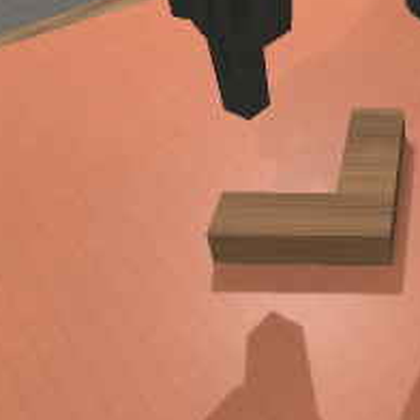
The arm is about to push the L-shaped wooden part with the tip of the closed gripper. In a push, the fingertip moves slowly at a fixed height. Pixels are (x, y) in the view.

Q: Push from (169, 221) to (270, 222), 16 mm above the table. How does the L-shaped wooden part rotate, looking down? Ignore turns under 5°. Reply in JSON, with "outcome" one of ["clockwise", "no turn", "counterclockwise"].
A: {"outcome": "counterclockwise"}
